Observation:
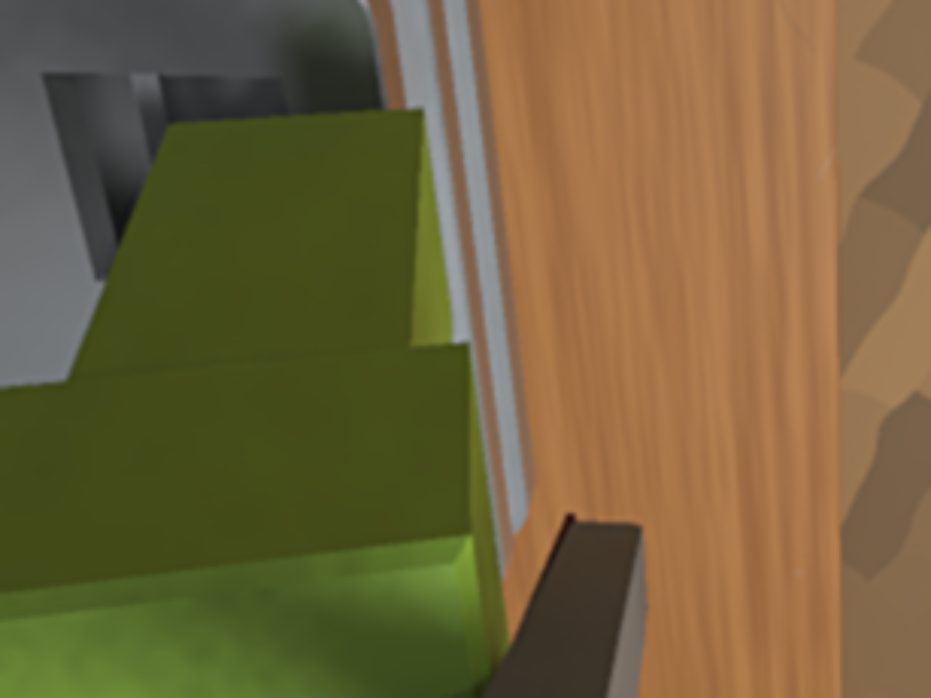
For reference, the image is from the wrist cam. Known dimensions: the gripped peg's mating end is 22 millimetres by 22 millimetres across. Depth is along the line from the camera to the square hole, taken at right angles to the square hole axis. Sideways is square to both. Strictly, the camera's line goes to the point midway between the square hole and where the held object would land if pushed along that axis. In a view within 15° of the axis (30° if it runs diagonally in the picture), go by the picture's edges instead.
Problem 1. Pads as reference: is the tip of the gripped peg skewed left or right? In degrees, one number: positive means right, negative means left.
-16
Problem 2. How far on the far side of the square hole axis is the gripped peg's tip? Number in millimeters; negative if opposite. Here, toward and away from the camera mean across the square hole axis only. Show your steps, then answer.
Tip at (318, 224), square hole at (185, 183)
Gap along the axis ≈ 10.4 mm
Pushed straight in, it lands at (352, 178)
Its miss has a component of 103.3 px toward the camera
Scale that way ≈ 8.58 px/mm
Offset = 103.3 / 8.58 = 12.0 mm
Answer: -12.0
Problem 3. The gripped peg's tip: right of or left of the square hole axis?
right
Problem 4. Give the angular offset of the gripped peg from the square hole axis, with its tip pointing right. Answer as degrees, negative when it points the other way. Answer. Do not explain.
-10
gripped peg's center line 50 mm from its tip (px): (264, 530)
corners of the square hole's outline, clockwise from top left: (40, 72), (281, 78), (320, 287), (95, 282)
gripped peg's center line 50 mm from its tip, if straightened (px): (78, 544)
